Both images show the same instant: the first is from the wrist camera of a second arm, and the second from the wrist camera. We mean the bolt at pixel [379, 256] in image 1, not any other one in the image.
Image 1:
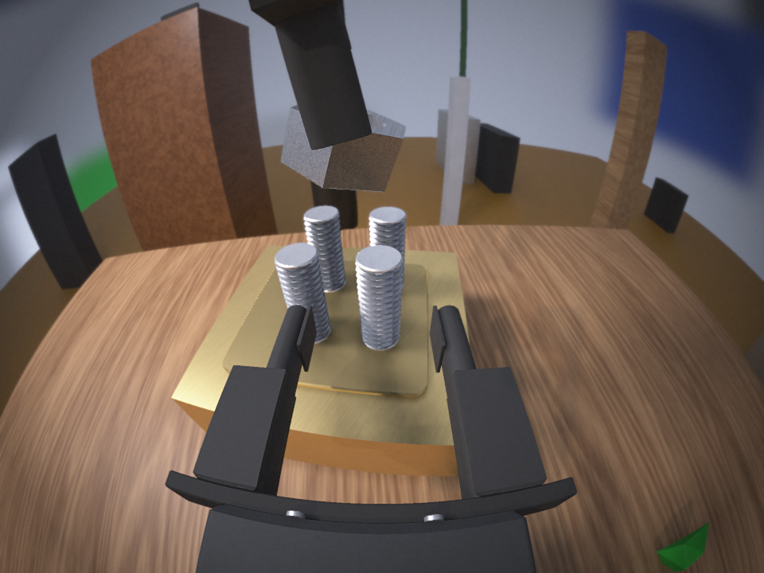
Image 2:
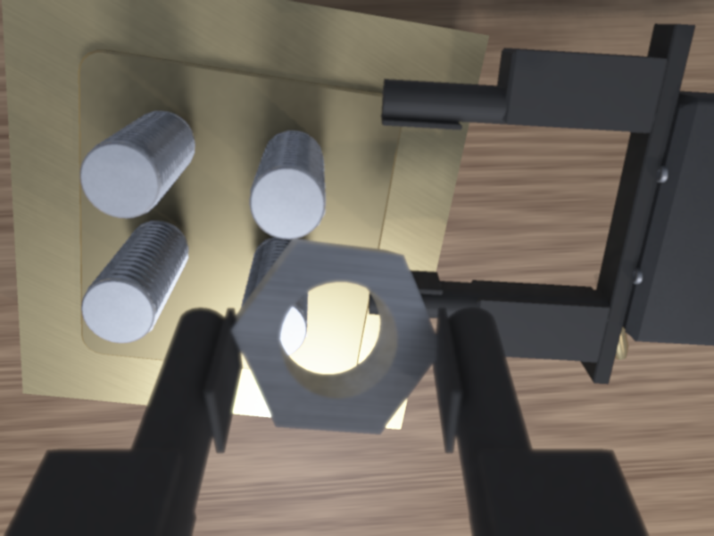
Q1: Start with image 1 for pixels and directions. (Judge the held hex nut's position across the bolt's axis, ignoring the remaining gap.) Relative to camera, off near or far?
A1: Near
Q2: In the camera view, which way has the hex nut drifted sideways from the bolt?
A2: To the left
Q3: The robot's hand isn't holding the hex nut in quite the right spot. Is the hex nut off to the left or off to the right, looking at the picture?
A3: It's off to the left.
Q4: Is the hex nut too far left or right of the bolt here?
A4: left
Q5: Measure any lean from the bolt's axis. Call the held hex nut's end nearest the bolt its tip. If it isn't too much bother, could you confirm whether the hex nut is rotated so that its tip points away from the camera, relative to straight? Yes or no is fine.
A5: Yes
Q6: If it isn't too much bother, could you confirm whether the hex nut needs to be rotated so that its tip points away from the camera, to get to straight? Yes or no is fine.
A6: No
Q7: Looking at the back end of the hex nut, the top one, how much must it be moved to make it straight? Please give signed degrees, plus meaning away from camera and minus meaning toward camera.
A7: +6°
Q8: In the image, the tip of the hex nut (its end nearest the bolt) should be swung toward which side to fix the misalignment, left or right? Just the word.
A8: right
